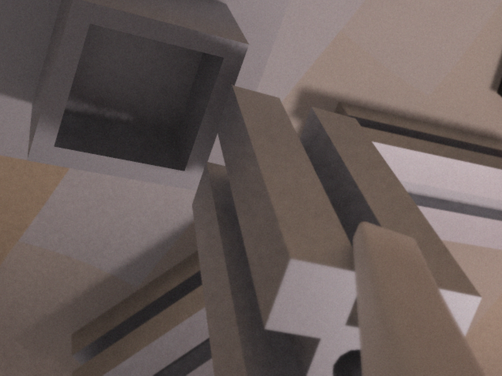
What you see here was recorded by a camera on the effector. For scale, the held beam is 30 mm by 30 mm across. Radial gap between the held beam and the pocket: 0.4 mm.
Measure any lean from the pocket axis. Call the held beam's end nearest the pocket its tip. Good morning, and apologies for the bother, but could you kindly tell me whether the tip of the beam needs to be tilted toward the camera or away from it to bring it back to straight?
Toward
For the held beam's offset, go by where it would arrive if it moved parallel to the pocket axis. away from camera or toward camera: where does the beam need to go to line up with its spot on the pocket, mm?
toward camera, 18.0 mm
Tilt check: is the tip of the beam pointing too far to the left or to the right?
right
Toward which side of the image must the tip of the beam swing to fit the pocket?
Left
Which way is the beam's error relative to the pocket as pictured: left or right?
Right
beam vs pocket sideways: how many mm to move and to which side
24.5 mm, left
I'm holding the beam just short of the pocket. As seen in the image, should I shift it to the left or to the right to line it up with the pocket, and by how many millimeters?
To the left, 24.5 mm
